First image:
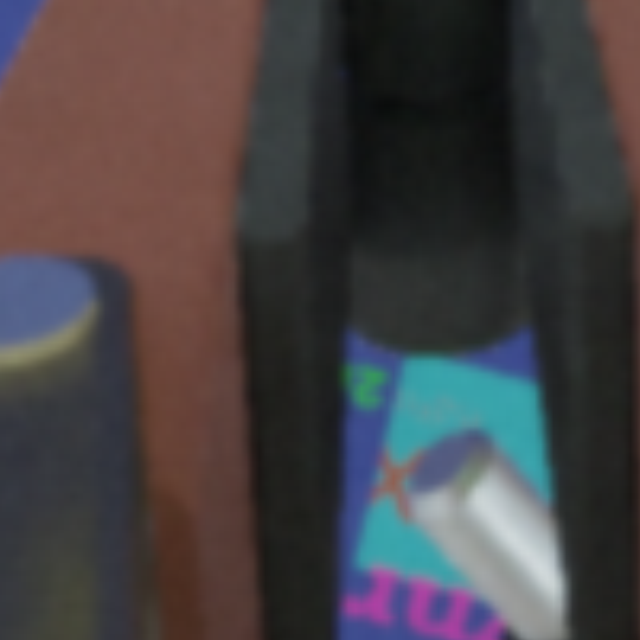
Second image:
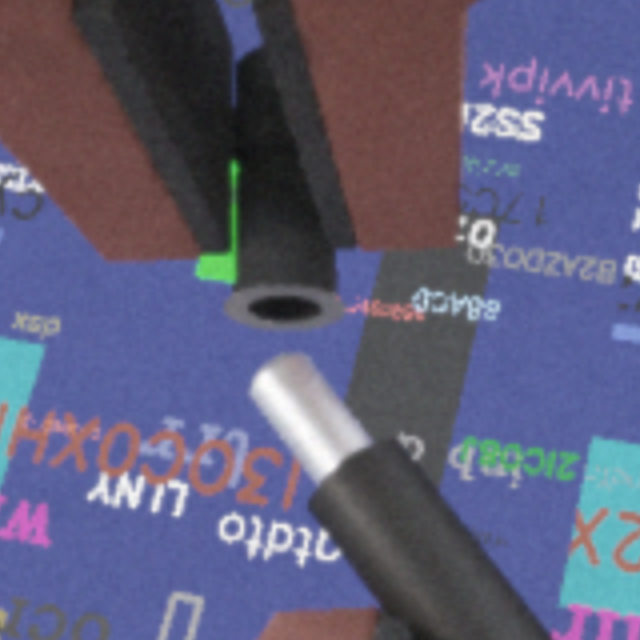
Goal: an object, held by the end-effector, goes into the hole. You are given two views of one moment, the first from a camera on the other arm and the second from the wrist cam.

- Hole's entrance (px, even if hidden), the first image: (438, 298)
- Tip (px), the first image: (440, 463)
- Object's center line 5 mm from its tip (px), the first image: (499, 530)
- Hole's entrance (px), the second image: (285, 308)
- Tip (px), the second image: (273, 369)
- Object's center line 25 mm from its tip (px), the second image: (462, 617)
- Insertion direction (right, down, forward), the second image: [-0.05, -0.96, 0.27]
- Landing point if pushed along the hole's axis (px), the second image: (273, 290)
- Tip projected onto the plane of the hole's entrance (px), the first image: (435, 345)

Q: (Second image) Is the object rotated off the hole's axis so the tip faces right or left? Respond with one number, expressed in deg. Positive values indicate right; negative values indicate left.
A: -34.5

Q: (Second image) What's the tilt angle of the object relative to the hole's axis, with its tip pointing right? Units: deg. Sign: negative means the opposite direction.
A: -34.5

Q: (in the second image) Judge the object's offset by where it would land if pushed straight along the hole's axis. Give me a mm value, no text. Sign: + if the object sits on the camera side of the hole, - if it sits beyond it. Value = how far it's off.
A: 4
